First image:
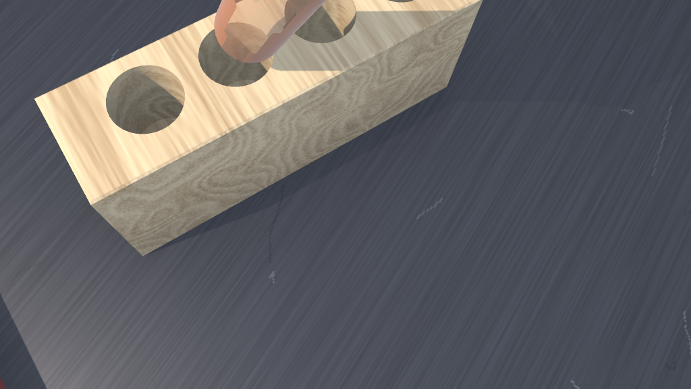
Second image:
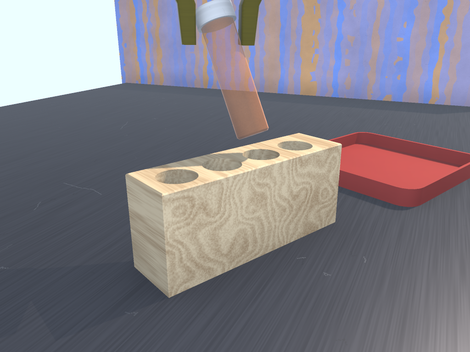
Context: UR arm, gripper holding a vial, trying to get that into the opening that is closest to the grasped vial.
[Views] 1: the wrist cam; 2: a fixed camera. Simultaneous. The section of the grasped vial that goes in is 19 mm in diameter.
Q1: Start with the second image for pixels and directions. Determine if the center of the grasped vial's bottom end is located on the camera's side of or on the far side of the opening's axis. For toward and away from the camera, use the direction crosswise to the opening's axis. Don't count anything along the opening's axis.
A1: Camera's side
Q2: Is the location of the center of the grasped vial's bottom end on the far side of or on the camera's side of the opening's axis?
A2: Camera's side
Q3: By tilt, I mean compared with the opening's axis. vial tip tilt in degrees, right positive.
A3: 19
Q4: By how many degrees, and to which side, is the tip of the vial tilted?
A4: 19° to the right
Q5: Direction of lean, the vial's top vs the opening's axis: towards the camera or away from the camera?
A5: Away
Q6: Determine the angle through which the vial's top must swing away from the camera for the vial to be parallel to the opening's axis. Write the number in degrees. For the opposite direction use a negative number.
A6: -16
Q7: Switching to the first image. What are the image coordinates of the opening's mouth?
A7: (236, 53)
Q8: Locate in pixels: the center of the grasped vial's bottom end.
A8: (248, 29)
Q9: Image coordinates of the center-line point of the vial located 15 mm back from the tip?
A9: (259, 13)
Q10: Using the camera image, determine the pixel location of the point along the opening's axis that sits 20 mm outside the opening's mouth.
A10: (227, 11)
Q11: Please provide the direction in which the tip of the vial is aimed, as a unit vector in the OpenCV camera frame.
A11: [-0.32, 0.01, 0.95]
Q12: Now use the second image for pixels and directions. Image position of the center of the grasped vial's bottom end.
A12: (253, 134)
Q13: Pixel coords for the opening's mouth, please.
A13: (261, 154)
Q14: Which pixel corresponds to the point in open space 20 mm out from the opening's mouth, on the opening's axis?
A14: (261, 120)
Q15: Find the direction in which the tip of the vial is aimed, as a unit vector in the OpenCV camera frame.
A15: [0.31, 0.95, 0.05]
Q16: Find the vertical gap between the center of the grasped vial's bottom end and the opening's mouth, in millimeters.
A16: 12
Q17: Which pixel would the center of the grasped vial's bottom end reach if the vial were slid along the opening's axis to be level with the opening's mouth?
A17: (253, 154)
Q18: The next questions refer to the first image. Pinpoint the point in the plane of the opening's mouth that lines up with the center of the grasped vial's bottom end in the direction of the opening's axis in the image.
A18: (252, 53)
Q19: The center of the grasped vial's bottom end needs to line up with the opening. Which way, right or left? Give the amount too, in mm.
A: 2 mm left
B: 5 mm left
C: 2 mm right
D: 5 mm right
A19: B
